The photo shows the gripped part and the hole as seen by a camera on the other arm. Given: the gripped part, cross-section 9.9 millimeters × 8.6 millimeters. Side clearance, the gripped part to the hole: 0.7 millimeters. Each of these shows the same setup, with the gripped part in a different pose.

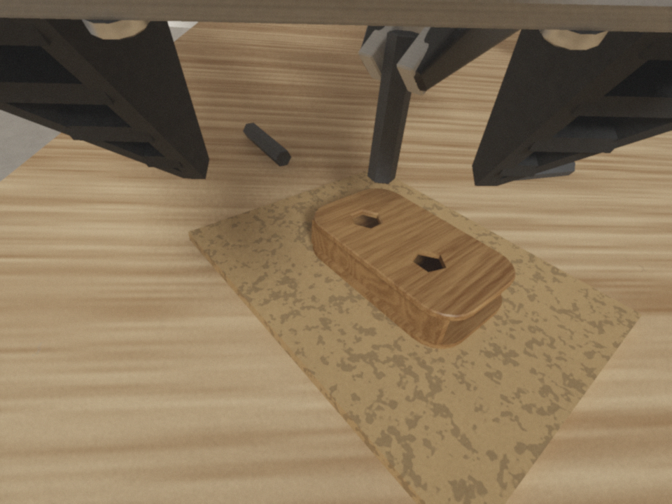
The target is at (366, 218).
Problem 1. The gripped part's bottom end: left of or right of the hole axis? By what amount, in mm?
Right, 3 mm
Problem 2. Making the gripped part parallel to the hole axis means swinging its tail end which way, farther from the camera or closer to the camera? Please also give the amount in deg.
0 deg
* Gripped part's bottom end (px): (381, 178)
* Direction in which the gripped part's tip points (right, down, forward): [-0.07, 0.78, 0.62]

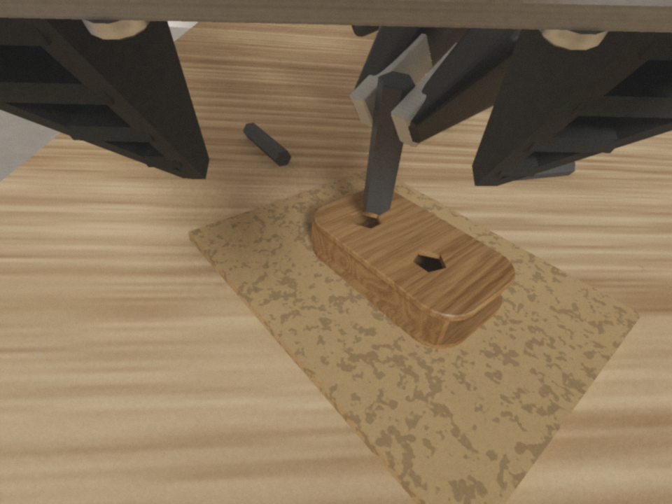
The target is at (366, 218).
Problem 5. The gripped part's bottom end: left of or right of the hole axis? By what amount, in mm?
Right, 3 mm
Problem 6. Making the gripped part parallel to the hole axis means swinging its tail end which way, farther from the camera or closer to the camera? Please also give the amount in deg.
Farther, 13 deg
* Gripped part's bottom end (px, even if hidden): (376, 206)
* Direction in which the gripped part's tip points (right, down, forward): [-0.03, 0.62, 0.78]

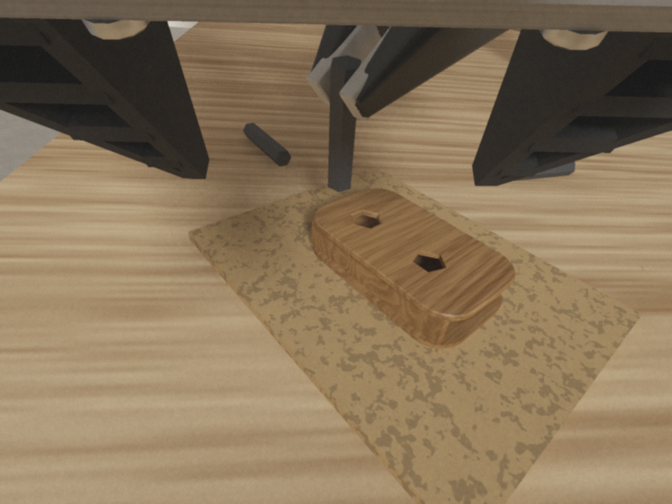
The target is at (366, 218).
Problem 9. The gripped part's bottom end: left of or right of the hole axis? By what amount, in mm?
Left, 12 mm
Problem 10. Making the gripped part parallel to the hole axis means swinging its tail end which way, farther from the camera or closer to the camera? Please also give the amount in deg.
Farther, 11 deg
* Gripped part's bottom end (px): (339, 184)
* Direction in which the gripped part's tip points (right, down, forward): [-0.04, 0.65, 0.76]

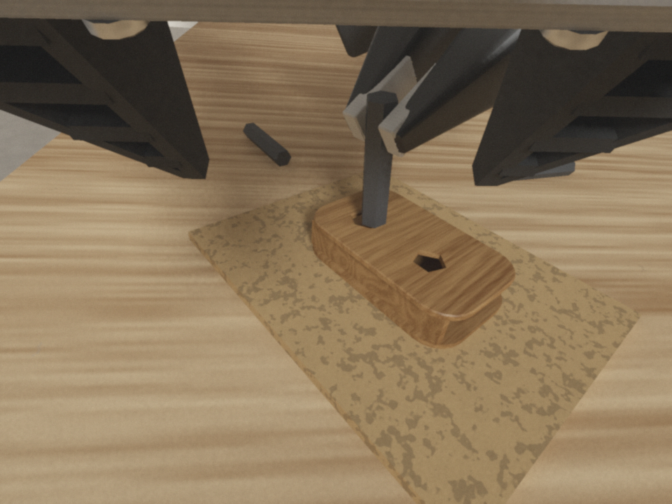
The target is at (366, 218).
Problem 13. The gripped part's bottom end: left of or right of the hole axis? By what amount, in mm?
Right, 3 mm
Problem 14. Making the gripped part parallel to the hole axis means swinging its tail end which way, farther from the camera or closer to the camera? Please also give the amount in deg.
Farther, 5 deg
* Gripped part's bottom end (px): (373, 220)
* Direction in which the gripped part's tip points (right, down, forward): [0.01, 0.73, 0.68]

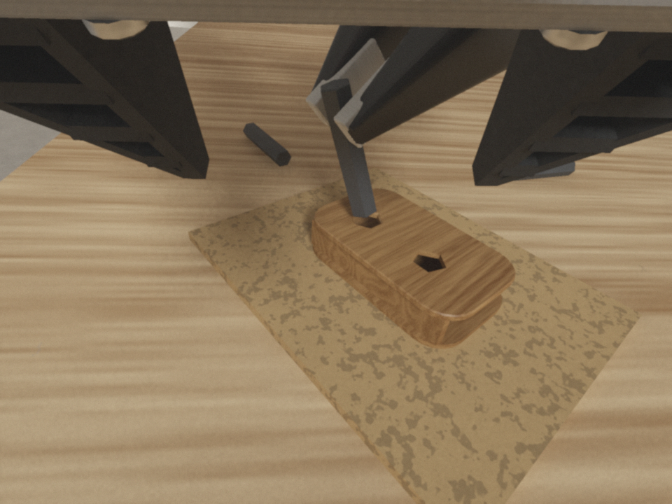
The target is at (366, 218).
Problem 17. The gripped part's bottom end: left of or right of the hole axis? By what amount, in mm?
Left, 1 mm
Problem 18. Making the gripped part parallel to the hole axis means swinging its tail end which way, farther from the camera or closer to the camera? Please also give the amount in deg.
Farther, 4 deg
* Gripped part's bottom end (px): (364, 210)
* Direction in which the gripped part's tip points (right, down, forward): [0.24, 0.74, 0.63]
